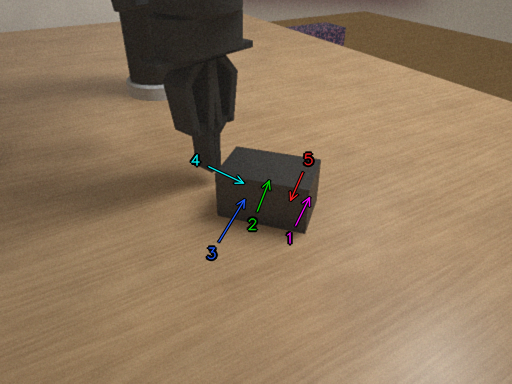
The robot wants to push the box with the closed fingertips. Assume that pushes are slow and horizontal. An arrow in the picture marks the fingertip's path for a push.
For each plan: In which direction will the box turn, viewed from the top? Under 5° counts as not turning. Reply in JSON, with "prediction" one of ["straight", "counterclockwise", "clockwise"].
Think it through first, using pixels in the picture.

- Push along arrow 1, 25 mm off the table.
Center of mass: (269, 187)
Path: (295, 225) to (309, 197)
Looking along the push, its line passes 36 mm right of the center of mass.
Pushing on the right turns it counterclockwise.
Answer: {"prediction": "counterclockwise"}
